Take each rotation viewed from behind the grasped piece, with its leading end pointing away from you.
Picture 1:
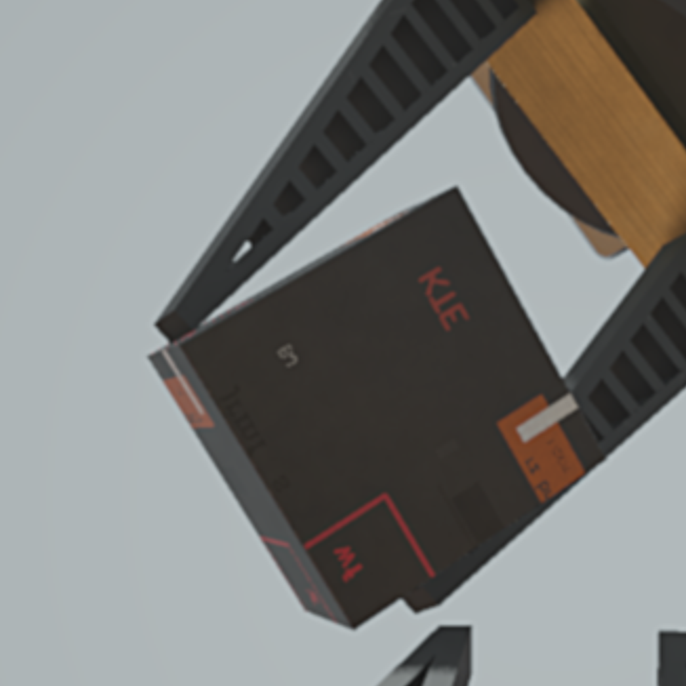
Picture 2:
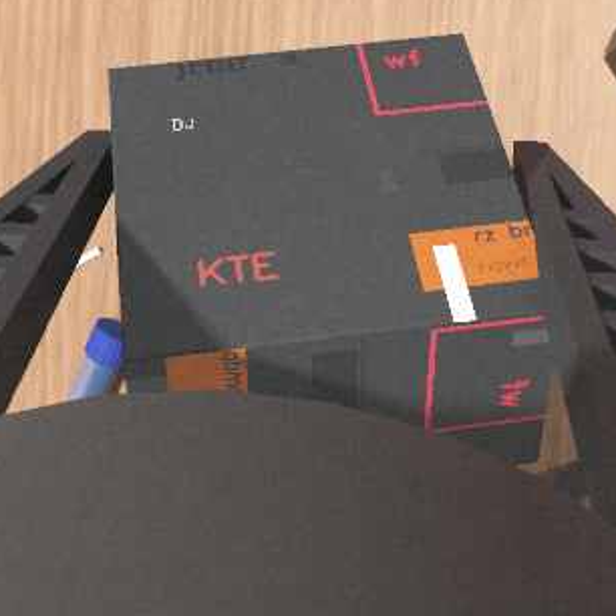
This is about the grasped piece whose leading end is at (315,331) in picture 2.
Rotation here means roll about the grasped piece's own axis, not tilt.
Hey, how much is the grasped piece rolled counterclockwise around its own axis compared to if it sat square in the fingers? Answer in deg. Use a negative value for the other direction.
+11
